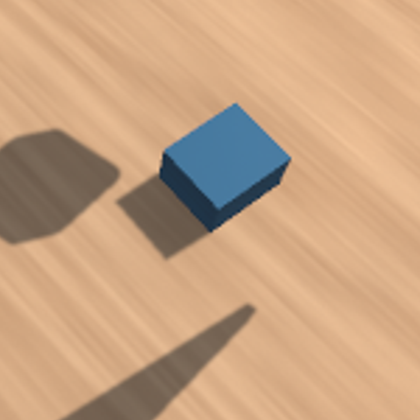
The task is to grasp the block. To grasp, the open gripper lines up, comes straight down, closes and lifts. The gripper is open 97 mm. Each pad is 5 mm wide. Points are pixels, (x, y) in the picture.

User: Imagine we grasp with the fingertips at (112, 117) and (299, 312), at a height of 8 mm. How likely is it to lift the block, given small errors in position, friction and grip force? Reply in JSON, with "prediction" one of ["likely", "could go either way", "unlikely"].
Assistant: {"prediction": "could go either way"}
